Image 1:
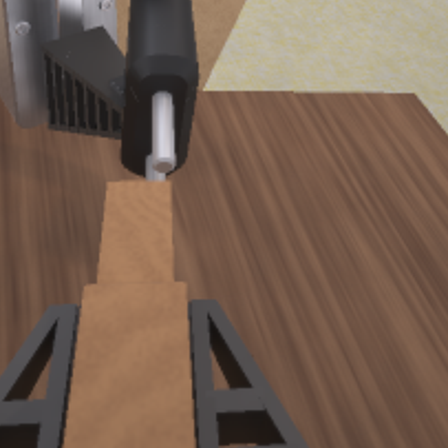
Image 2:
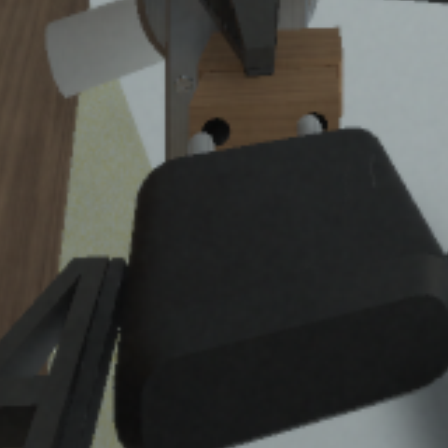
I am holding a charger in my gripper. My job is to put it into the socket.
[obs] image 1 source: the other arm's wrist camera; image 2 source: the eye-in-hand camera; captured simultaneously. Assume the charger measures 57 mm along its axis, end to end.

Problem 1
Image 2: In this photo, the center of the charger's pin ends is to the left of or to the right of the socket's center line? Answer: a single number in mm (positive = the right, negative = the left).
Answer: -1.7
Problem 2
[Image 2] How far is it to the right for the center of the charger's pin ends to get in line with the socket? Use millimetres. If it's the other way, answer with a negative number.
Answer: 1.7
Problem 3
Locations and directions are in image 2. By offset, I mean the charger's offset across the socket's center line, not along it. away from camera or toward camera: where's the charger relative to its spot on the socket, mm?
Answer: toward camera, 4.0 mm
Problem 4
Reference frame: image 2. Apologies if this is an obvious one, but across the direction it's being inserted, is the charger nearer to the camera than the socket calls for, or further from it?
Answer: nearer
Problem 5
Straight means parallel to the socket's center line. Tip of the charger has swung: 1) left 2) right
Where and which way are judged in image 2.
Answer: 1
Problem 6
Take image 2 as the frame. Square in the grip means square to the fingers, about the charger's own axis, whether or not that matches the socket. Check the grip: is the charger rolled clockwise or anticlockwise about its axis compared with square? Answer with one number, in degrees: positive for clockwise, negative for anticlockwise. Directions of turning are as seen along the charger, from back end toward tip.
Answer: -5.5
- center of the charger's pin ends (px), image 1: (159, 200)
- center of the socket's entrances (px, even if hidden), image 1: (136, 249)
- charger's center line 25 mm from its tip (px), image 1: (158, 104)
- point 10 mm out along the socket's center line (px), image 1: (137, 203)
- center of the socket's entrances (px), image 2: (265, 129)
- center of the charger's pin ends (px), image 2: (255, 134)
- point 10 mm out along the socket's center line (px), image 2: (261, 153)
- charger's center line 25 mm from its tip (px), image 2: (270, 209)
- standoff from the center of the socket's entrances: 11.8 mm
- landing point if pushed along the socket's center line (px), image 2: (260, 108)
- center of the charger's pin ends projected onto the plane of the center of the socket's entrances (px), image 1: (160, 252)
